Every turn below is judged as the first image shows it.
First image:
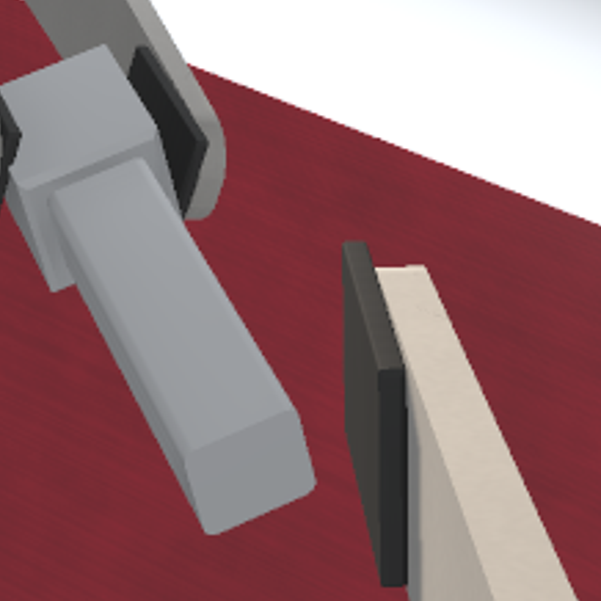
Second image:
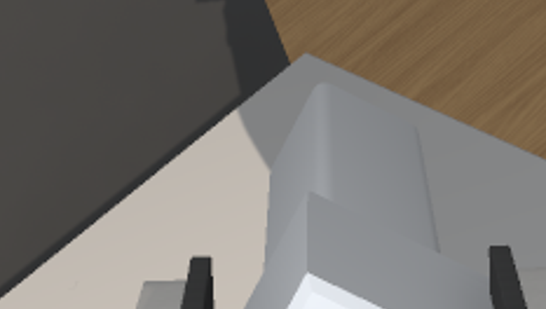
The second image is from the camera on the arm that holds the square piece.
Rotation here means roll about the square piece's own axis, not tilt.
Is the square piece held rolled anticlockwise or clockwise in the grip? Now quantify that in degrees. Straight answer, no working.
Anticlockwise, 29 degrees
